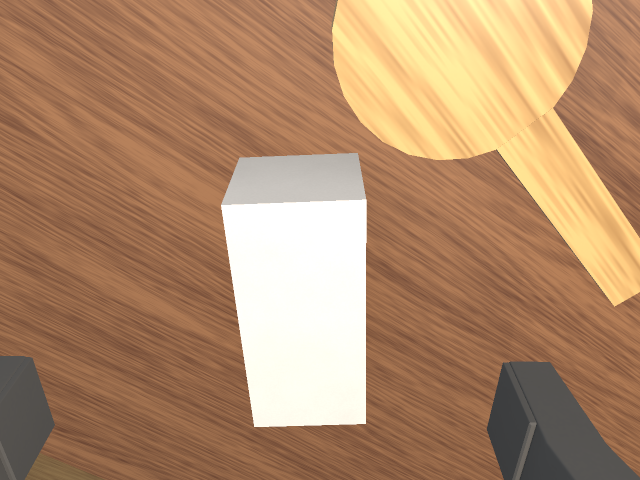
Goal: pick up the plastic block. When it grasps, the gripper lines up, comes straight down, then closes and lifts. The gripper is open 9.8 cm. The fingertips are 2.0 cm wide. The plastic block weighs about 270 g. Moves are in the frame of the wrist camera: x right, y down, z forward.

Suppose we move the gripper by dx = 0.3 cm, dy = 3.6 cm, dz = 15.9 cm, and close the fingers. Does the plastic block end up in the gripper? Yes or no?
Yes

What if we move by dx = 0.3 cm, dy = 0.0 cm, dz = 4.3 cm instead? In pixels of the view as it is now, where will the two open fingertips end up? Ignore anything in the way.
(129, 350) and (456, 353)

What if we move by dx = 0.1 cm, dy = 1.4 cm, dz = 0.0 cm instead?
(50, 455) and (499, 459)

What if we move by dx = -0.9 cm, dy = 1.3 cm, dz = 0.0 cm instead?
(3, 450) and (452, 454)

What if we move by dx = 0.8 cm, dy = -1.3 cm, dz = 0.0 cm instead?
(82, 332) and (531, 337)
